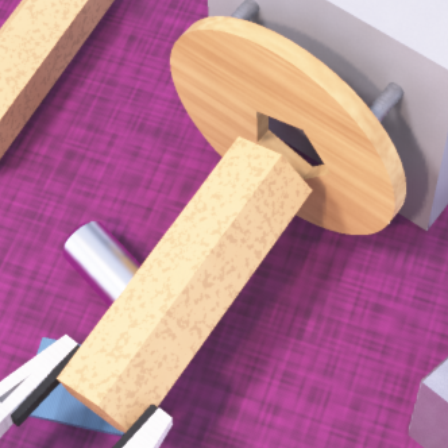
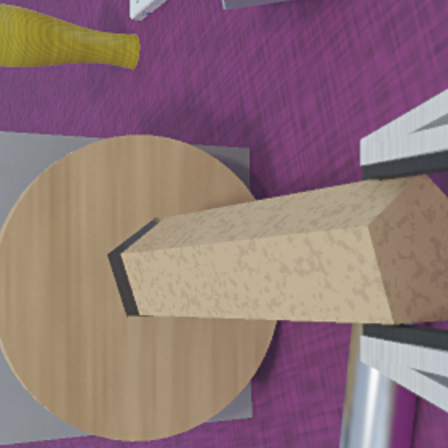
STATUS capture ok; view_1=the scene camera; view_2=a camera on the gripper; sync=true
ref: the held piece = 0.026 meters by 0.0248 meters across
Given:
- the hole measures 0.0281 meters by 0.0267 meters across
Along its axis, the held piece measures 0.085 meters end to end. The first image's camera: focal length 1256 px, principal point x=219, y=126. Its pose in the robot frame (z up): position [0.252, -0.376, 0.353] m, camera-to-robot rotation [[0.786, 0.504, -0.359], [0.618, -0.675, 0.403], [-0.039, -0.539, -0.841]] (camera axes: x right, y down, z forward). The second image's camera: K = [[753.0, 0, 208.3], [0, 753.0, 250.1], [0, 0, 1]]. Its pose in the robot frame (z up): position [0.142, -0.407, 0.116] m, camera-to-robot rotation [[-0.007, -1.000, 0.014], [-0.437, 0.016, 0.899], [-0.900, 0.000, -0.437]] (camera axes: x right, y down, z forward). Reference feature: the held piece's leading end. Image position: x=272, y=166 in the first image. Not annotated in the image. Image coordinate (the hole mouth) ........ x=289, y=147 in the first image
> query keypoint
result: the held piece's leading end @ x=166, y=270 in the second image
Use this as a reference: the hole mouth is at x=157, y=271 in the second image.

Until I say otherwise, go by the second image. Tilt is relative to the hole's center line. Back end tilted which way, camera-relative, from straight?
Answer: Away from the camera.

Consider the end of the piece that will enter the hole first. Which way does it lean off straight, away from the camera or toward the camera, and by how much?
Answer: Toward the camera, 7°

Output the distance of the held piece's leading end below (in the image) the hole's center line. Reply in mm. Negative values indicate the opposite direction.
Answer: -0.3

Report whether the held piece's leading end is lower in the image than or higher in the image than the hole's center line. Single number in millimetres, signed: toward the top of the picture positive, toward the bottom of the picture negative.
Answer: 0.3

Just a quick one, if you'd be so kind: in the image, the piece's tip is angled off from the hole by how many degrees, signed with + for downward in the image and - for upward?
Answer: +3°

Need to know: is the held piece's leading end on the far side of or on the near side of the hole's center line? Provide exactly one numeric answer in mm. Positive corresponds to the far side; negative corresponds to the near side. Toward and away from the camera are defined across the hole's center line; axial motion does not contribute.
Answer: -0.8

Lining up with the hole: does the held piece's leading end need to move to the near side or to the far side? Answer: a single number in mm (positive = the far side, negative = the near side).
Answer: 0.8
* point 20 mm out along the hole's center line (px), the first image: x=247, y=195
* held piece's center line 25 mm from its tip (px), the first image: x=223, y=234
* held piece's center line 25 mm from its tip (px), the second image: x=221, y=267
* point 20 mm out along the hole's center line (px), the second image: x=188, y=272
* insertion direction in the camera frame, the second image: [-0.44, 0.02, 0.90]
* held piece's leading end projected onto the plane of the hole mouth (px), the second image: x=154, y=270
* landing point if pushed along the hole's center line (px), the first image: x=290, y=146
